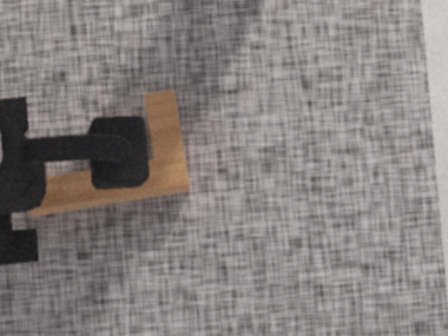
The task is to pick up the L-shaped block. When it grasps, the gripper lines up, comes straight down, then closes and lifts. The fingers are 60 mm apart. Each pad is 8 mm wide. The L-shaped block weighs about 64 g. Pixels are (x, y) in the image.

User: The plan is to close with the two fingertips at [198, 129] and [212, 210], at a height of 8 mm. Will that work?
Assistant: No.
